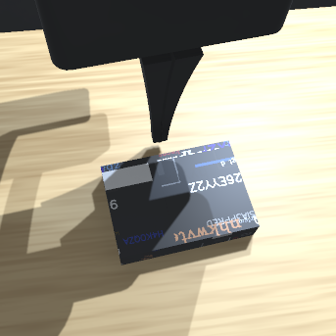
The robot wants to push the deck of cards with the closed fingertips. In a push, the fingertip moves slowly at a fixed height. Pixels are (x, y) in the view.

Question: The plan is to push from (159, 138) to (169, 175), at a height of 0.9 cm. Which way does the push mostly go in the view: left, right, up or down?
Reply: down

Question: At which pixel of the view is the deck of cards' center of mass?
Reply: (176, 200)

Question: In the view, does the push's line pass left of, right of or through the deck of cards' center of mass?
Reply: Through it

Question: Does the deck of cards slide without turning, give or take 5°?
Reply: Yes
